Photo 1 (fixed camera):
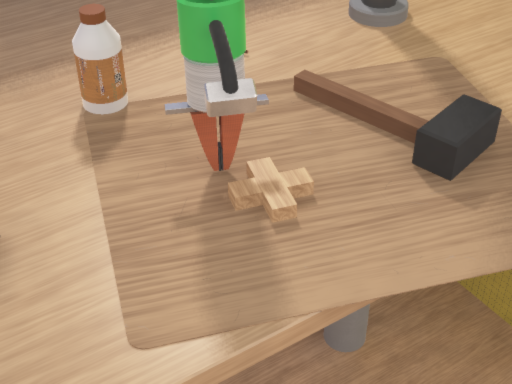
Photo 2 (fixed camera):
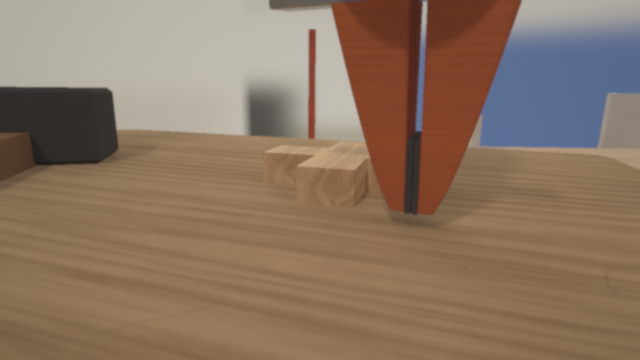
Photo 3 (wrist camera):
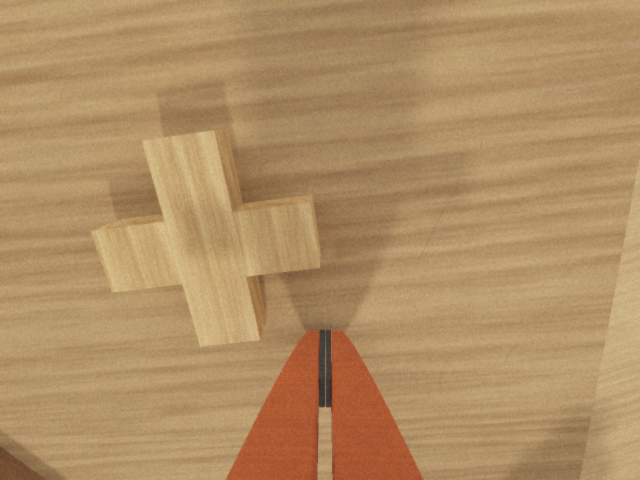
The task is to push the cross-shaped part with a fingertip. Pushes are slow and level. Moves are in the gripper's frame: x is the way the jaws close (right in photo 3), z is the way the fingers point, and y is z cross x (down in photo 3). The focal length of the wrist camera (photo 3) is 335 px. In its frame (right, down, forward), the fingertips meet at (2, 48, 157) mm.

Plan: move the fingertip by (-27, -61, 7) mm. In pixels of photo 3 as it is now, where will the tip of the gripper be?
(261, 215)

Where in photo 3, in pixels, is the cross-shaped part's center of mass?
(213, 242)

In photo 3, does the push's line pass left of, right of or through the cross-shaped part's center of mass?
Right of it

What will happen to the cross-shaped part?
It slides, and turns counterclockwise by about 30° (seen from above).
